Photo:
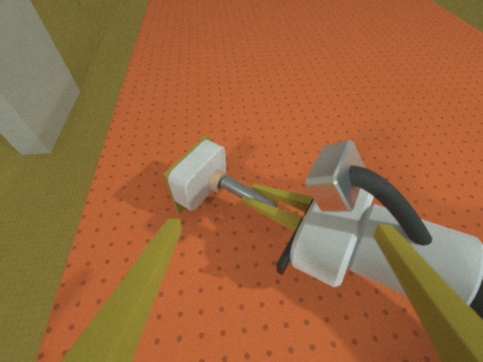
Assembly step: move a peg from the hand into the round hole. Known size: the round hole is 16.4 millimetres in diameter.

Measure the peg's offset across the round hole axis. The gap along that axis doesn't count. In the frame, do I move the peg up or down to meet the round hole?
down
